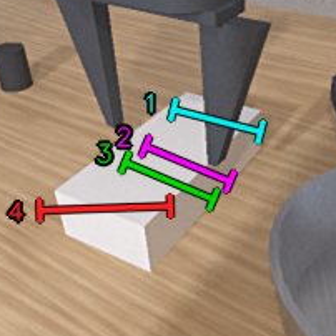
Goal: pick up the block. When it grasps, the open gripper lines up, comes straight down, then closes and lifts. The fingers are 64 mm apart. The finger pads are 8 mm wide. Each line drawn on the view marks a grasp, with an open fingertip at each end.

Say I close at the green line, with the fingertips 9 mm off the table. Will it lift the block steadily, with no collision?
Yes.
